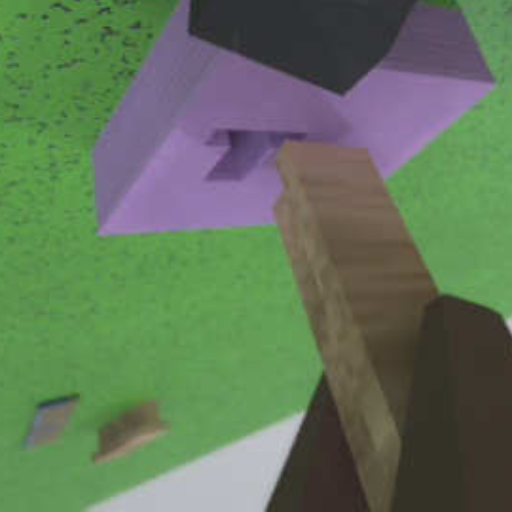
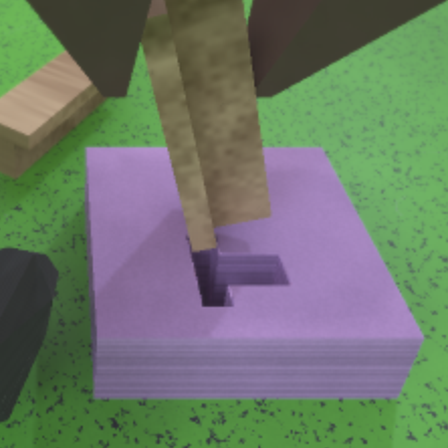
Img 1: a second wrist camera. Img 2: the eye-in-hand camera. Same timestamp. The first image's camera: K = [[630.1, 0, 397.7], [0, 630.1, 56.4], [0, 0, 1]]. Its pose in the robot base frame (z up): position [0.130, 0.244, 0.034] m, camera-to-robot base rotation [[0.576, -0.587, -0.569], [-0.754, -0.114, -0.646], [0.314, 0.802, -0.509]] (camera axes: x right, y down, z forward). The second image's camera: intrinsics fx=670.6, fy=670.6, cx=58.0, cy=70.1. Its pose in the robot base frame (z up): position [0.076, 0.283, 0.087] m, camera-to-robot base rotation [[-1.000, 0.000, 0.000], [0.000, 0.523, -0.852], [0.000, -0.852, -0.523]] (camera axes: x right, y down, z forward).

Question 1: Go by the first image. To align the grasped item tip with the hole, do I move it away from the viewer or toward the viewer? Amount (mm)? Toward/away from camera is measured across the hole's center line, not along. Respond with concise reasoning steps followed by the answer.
The first image: tip at (307, 177), hole at (243, 158)
The second image: tip at (226, 211), hole at (239, 268)
Let g be the gap along the axis, d the offset away from the first image's camera, and s the offset to the right in the first image
s ≈ 10.1 mm
In the first image it looks 6.3 mm out along the axis: 0.9 g + 0.44 d - 0.02 s = 6.3
In the second image it looks -4.9 mm across the axis (right is positive): 0.58 d - 0.82 s = -4.9
Solving: g = 4.4 mm, d = 5.8 mm
Final answer: 5.8 mm toward
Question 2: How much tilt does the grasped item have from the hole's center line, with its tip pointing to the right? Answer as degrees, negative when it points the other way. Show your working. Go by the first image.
Tip at (307, 177)
30 mm back along its center line: (365, 323)
If it were straight, that would be at (352, 345)
The difference has a component of 15.0 px to the right
At about 6.51 px/mm, that's 15.0 / 6.51 = 2.3 mm
Its rear end leans asin(2.3 / 30) = 4° that way, so its tip points to the left
Final answer: -4
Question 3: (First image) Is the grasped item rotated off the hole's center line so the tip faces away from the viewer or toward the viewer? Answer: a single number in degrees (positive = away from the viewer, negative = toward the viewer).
16
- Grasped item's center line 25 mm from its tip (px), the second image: (209, 125)
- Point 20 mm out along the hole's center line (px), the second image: (255, 192)
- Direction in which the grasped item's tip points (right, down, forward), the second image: [0.27, 0.77, 0.58]
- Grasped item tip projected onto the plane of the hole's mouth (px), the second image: (223, 226)
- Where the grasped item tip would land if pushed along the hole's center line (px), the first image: (301, 156)
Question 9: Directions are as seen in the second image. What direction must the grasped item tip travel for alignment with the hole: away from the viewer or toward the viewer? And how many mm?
10.7 mm toward
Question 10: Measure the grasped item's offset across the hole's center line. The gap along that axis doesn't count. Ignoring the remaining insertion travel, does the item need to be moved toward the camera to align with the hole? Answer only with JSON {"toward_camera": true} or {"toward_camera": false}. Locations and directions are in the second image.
{"toward_camera": true}
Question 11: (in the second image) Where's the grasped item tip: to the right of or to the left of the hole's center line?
Left
